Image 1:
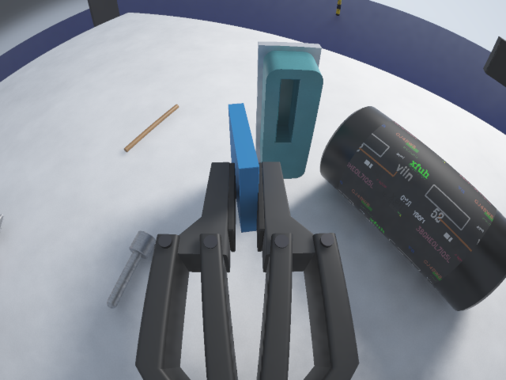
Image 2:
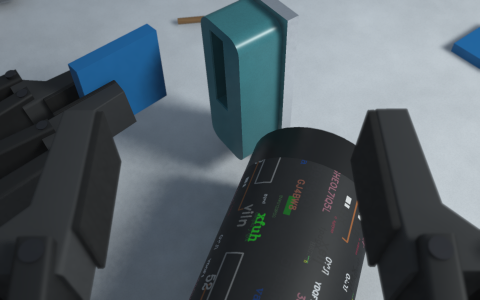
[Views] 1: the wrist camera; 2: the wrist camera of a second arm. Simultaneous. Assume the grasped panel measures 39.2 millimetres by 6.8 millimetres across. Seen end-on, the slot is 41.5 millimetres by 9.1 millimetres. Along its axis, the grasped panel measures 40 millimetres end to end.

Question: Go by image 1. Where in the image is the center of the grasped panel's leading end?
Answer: (237, 138)

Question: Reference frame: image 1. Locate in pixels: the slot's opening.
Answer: (287, 114)

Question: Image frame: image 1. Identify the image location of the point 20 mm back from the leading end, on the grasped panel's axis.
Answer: (242, 167)

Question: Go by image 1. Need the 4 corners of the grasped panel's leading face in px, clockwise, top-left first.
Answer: (227, 104), (243, 102), (244, 166), (231, 167)

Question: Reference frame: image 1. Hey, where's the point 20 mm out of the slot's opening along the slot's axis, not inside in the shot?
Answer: (291, 139)

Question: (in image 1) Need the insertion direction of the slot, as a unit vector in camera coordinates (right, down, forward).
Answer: [-0.01, -0.78, 0.63]

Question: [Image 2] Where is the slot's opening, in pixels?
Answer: (219, 73)

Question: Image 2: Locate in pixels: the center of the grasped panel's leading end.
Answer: (157, 61)

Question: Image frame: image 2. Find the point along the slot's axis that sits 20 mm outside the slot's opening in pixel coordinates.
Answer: (181, 92)

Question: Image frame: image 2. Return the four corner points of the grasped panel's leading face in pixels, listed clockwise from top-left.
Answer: (147, 23), (156, 30), (167, 95), (158, 88)

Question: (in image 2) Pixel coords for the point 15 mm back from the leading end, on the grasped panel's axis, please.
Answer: (131, 76)

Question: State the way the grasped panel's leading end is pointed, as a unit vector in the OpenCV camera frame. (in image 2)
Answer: [0.73, -0.53, 0.43]

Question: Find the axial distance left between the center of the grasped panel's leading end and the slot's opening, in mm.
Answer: 18

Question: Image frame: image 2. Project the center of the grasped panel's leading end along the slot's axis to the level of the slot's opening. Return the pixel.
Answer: (189, 46)

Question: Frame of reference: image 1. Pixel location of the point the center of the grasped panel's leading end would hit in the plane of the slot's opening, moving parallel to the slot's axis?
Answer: (237, 116)

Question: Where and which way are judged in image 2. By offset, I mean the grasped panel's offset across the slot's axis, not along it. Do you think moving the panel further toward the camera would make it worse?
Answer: No

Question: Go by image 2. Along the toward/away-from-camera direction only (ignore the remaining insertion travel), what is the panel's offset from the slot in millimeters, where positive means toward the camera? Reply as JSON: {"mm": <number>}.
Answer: {"mm": -20}

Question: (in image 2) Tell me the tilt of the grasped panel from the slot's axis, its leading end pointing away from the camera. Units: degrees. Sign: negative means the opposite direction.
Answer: 7

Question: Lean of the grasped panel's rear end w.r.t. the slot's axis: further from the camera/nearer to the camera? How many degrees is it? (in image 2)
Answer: 7° nearer

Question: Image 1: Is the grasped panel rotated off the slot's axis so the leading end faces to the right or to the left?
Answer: left

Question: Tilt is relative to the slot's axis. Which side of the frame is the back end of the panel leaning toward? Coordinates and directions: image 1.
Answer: Right
